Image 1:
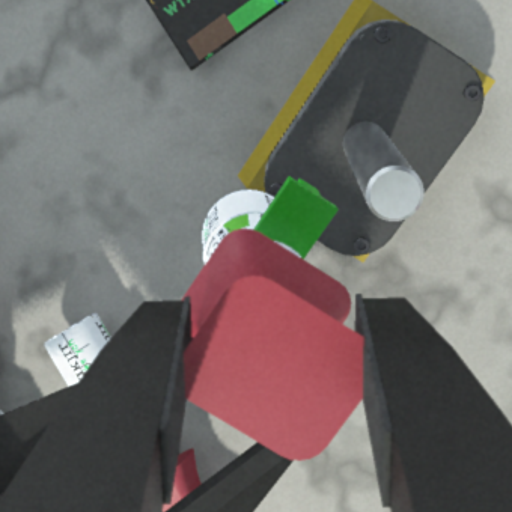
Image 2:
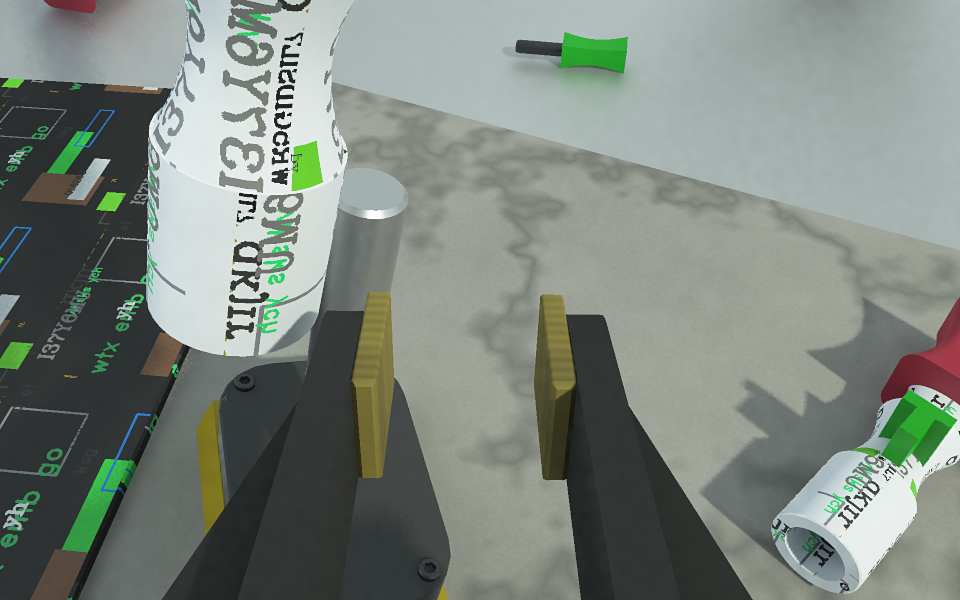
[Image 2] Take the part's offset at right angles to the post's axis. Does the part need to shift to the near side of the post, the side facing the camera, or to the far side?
far

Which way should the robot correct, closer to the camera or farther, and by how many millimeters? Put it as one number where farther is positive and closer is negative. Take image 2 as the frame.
+26 mm

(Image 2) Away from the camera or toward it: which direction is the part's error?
Toward the camera.

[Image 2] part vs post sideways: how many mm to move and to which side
14 mm, right

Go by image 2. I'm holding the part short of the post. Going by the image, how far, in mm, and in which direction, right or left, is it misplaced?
14 mm, left

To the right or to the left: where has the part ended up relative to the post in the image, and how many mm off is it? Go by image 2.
To the left, 14 mm

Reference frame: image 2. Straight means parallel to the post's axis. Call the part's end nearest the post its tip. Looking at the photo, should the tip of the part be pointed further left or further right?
It should be pointed further right.

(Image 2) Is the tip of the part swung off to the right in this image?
No.

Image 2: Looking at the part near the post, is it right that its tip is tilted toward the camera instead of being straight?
Yes

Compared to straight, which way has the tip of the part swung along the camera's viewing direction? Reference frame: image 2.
Toward the camera

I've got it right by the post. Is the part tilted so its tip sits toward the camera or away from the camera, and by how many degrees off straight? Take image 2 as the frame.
Tip toward the camera, 3°
